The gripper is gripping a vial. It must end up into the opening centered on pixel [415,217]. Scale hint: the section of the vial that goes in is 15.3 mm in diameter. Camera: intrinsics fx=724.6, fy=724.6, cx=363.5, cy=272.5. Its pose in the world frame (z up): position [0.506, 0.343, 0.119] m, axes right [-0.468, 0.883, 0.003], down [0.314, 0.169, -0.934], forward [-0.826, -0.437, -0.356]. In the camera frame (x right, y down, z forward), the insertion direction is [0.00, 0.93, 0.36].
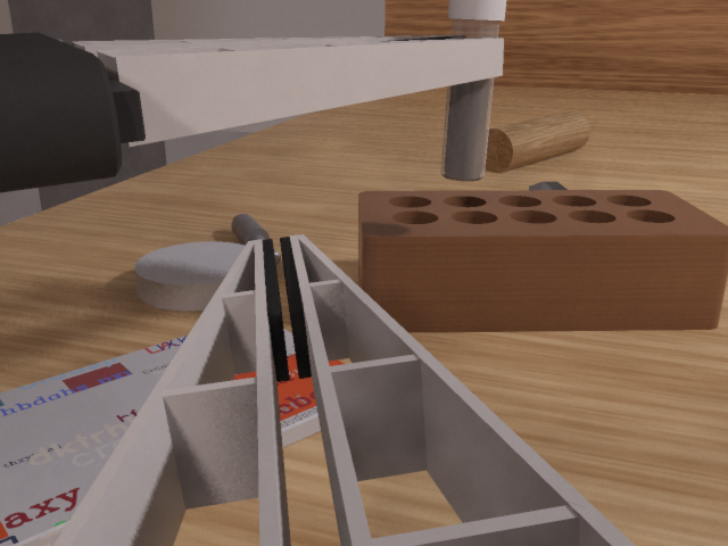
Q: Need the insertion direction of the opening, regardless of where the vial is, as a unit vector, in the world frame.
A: [0.00, 0.00, -1.00]
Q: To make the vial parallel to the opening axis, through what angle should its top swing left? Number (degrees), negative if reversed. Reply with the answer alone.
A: 2
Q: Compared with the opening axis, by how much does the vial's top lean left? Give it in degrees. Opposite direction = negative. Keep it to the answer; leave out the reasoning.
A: -2
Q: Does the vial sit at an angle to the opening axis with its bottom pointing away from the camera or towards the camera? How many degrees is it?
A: towards, 1 degree
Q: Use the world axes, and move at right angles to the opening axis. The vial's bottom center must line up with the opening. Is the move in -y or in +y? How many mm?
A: -y, 23.2 mm
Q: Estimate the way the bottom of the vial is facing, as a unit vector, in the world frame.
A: [0.03, -0.03, -1.00]
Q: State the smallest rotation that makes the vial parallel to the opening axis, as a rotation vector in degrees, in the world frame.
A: [1, 2, 0]
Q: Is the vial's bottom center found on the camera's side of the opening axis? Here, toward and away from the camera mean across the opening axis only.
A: yes
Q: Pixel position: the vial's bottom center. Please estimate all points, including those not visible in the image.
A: (462, 177)
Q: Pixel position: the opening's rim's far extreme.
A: (415, 211)
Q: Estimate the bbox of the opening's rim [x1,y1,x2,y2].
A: [391, 211, 438, 224]
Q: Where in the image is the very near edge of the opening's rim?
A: (414, 224)
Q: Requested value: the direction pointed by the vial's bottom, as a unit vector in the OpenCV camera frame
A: [-0.04, 0.94, 0.34]
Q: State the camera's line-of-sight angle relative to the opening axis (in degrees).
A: 74 degrees
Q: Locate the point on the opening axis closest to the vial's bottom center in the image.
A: (416, 163)
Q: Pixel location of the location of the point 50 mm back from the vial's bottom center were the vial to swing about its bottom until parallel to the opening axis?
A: (469, 27)
